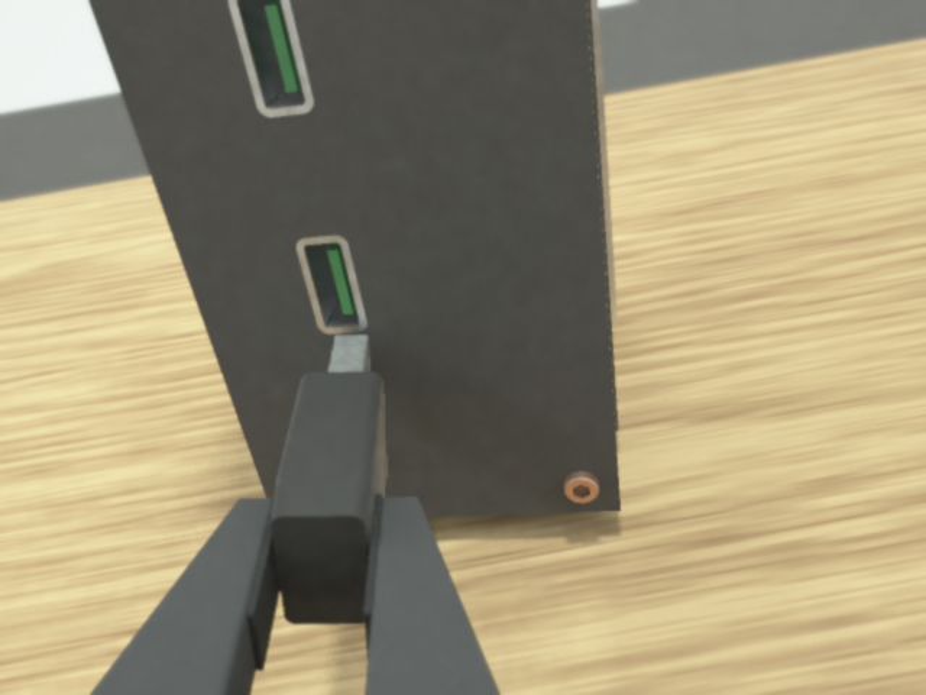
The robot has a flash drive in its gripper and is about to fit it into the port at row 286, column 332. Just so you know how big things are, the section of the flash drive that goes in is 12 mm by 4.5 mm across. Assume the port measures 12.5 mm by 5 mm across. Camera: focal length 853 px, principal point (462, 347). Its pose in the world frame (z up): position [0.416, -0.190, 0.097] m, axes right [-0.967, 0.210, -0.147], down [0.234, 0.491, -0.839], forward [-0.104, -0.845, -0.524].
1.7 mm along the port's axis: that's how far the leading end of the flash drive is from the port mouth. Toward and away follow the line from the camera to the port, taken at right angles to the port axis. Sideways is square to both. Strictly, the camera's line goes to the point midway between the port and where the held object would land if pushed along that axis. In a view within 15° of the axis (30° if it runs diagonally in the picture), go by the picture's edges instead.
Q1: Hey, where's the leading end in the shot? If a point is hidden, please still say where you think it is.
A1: (354, 371)
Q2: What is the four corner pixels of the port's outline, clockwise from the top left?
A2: (302, 245), (340, 241), (360, 325), (325, 328)
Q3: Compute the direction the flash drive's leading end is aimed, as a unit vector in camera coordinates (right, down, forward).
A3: [-0.02, -0.52, 0.85]
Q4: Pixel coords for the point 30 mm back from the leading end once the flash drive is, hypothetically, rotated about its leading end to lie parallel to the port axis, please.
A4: (295, 528)
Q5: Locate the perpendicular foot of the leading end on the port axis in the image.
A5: (329, 292)
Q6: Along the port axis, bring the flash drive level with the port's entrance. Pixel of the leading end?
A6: (357, 364)
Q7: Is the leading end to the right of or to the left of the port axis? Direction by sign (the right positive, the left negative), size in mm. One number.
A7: 7.2
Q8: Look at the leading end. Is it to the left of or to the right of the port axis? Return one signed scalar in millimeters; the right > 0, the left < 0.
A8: 7.2
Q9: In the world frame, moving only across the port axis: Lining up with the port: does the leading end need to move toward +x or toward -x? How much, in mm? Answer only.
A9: +x, 0.6 mm
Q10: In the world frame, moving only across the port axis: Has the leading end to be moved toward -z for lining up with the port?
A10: No
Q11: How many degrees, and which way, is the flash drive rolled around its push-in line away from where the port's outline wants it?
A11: 9° clockwise.
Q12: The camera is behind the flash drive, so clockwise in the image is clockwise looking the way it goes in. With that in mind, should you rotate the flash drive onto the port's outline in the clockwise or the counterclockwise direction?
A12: Rotate it in the counterclockwise direction.
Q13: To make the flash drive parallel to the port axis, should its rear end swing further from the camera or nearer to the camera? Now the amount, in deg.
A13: Further, 4 deg
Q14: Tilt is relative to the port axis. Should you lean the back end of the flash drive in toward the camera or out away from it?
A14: away
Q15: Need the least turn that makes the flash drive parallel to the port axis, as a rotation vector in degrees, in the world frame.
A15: [0, 0, -8]
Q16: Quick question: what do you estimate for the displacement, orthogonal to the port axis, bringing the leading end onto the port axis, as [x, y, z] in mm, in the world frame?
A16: [0.6, -0.2, 12.5]
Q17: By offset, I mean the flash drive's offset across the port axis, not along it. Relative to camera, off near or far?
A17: Far
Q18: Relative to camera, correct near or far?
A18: Near
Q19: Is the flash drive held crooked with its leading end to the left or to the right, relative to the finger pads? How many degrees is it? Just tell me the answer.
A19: 0 deg
